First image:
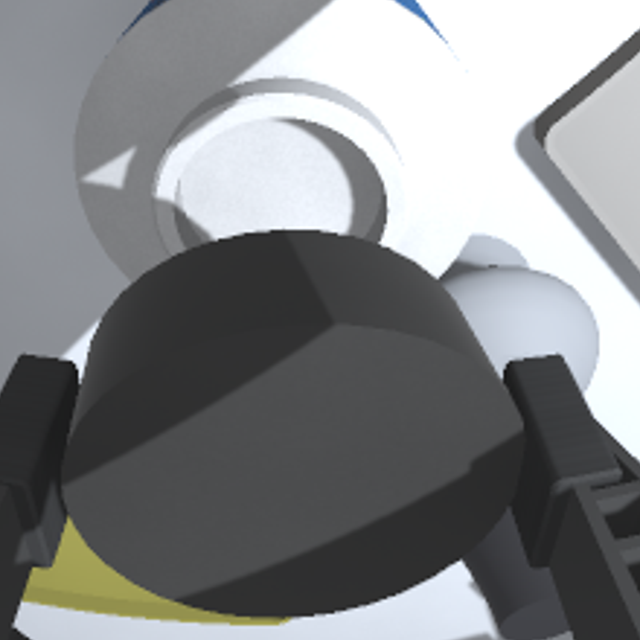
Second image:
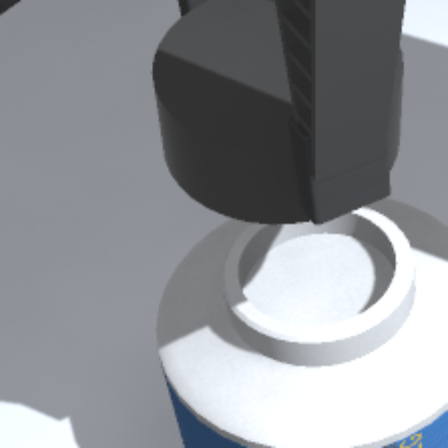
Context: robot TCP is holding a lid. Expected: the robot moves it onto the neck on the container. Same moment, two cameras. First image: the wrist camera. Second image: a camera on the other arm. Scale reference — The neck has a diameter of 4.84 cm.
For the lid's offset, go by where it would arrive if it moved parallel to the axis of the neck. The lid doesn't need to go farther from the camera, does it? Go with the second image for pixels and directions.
Yes, it does.

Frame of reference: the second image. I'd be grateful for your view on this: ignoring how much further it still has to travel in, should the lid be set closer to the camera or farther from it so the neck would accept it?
farther

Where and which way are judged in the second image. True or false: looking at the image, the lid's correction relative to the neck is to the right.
True

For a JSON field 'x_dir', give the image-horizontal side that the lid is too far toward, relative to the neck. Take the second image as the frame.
left

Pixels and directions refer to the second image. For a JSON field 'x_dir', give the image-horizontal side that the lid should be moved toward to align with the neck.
right

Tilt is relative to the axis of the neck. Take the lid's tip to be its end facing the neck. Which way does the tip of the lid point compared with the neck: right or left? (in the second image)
Left

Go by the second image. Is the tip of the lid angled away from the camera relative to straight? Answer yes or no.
yes

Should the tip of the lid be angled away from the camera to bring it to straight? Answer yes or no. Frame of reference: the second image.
no

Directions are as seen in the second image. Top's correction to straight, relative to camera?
4° away from the camera.
